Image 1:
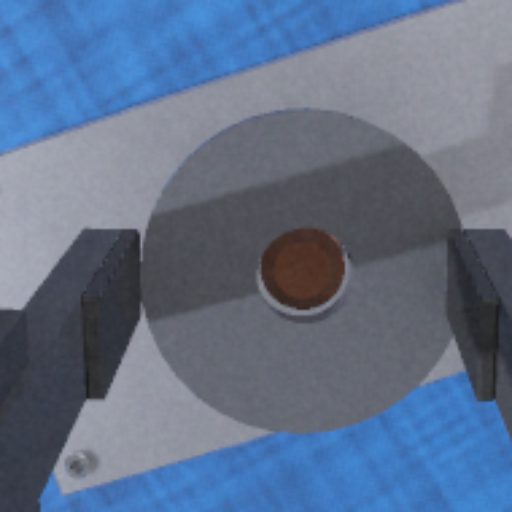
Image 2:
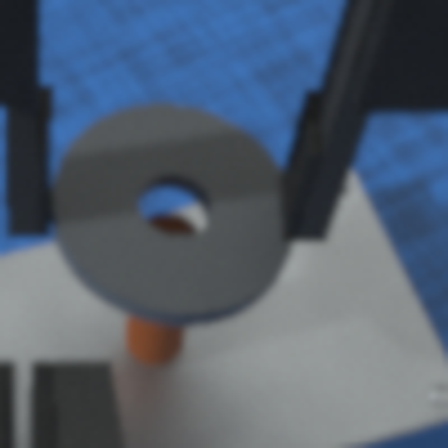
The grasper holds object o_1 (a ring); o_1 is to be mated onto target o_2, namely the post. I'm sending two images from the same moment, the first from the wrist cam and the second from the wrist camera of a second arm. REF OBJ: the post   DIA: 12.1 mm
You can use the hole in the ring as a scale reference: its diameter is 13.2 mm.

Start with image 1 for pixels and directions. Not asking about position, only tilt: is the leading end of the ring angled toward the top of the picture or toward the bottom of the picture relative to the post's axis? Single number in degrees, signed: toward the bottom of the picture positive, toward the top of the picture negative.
-1

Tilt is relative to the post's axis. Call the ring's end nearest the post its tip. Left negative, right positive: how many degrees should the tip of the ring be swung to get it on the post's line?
6°

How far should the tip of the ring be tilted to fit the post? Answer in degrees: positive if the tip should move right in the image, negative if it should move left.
+6°

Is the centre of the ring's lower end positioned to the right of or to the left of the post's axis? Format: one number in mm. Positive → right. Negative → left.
0.0

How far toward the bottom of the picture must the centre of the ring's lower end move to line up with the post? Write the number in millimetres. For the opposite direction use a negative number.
0.7

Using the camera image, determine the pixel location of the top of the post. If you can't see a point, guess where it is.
[302, 270]

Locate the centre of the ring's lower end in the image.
[302, 269]

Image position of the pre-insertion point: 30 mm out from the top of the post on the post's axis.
[301, 311]

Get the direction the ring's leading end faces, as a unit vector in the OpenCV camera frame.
[-0.11, -0.07, 0.99]

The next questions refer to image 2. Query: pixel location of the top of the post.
[168, 233]

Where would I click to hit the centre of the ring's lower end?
[170, 219]

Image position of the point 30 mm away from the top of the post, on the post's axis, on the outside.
[182, 138]

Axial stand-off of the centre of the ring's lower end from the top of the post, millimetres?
3.7 mm

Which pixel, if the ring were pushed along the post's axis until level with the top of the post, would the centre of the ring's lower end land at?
[168, 230]

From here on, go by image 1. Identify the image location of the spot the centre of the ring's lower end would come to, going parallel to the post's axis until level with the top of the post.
[302, 265]

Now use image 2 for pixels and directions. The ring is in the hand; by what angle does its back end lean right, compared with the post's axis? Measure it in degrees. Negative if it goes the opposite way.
7

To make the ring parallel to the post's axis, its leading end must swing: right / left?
right
